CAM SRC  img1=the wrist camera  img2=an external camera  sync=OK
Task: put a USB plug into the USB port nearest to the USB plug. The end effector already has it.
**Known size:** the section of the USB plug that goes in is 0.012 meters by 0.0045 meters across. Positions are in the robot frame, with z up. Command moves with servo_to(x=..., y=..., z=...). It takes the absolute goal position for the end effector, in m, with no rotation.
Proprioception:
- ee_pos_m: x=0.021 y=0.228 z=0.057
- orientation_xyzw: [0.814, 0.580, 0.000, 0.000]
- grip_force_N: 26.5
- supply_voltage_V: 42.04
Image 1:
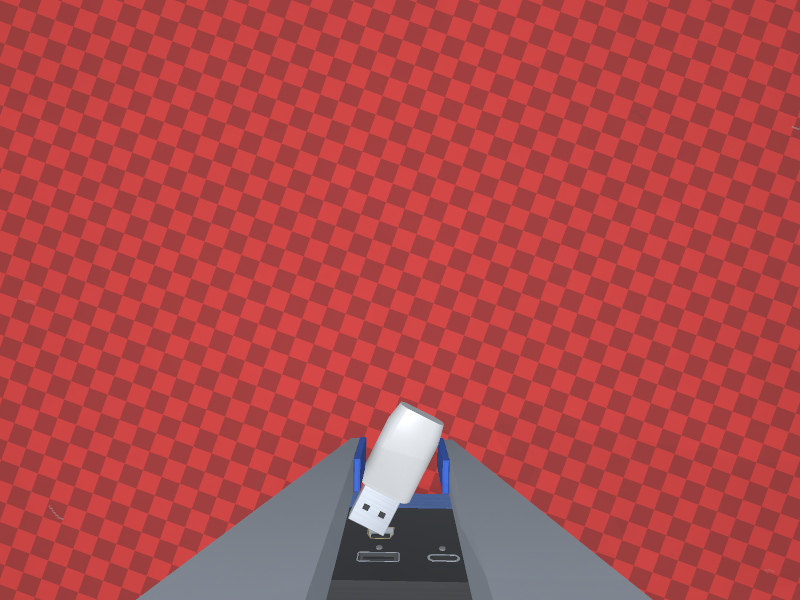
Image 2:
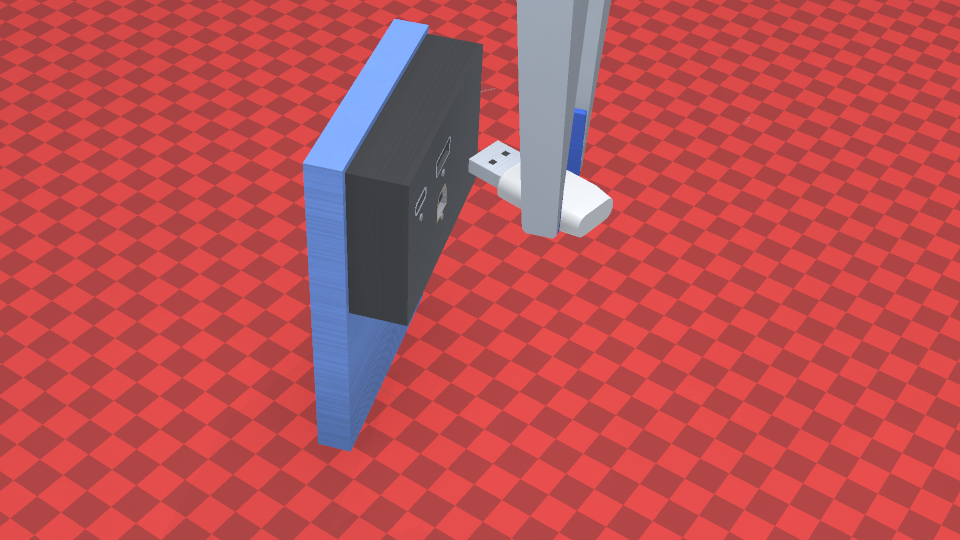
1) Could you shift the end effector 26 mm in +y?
servo_to(x=0.021, y=0.254, z=0.057)
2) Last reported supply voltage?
42.04 V
